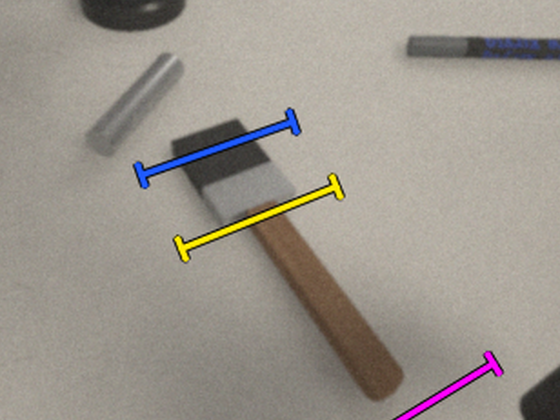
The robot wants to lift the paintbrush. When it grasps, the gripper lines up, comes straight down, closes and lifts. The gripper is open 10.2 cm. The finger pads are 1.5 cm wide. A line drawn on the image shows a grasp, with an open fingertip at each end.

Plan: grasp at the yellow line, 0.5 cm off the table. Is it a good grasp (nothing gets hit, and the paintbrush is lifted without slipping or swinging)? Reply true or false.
true
